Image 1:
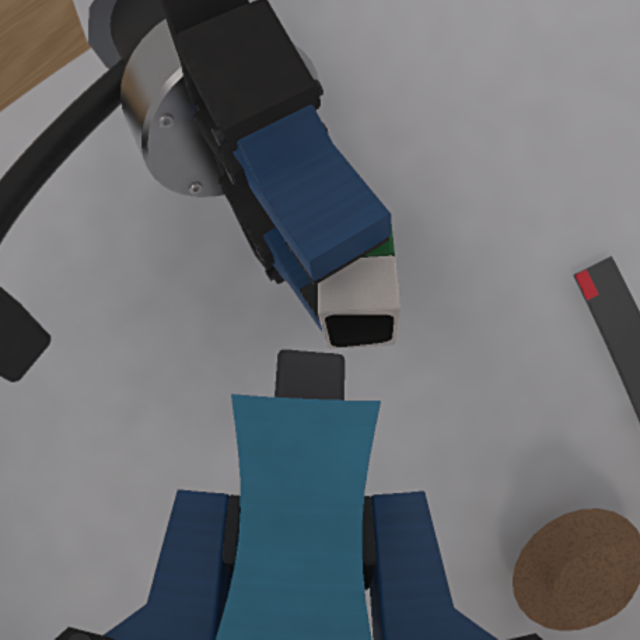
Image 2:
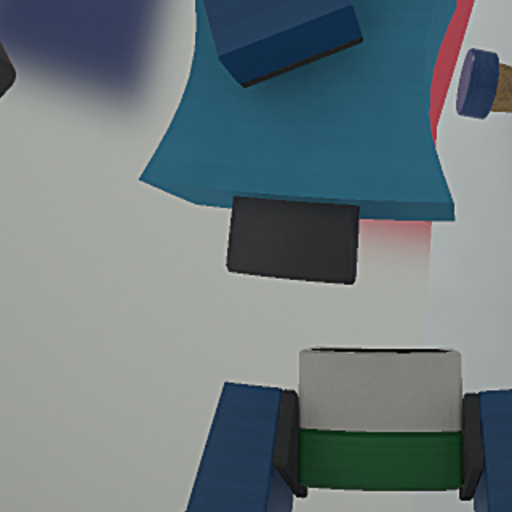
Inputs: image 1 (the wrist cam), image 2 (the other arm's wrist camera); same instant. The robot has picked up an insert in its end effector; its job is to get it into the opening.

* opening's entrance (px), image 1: (360, 331)
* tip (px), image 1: (312, 362)
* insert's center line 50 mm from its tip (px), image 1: (302, 593)
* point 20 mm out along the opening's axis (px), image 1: (364, 409)
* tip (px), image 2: (296, 280)
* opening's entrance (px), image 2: (382, 350)
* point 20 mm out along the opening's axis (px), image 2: (382, 244)
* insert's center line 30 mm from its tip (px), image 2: (311, 111)
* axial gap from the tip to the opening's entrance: 12 mm
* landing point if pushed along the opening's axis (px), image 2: (294, 349)
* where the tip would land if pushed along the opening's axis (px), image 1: (312, 312)
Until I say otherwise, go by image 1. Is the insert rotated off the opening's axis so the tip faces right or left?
right
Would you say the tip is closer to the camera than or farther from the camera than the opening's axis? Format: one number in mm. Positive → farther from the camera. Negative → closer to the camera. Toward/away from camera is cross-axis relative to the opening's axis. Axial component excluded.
-13
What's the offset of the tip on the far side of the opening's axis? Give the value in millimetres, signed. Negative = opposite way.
-13
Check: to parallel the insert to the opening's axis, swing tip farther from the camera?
yes
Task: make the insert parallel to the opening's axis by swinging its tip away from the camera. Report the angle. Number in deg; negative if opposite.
2
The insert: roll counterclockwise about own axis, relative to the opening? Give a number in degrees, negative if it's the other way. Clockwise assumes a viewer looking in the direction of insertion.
-5
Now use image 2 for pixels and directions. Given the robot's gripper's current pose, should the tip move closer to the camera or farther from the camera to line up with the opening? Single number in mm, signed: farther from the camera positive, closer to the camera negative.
9
